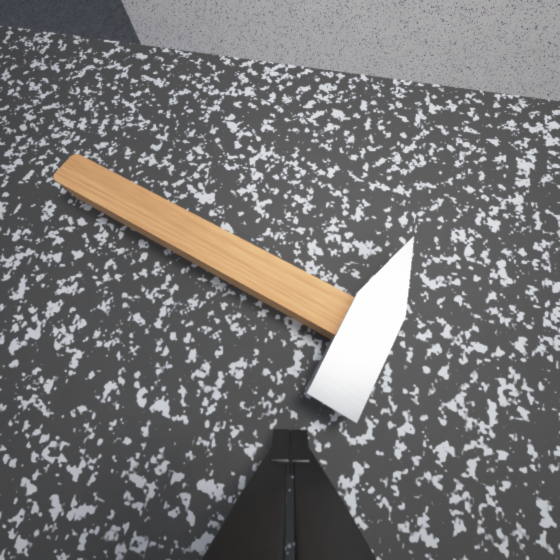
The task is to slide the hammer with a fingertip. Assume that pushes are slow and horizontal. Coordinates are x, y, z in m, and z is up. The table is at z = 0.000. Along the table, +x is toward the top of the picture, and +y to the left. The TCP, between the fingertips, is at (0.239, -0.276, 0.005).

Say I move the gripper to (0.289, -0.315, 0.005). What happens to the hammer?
It slides, and turns counterclockwise by about 20° (seen from above).

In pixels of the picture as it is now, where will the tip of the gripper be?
(357, 340)

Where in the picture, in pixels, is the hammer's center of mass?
(339, 322)

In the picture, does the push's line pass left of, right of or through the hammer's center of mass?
Right of it

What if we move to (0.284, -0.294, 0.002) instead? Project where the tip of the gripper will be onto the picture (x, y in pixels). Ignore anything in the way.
(321, 349)

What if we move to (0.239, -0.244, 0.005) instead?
(230, 435)

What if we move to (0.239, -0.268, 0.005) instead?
(275, 435)
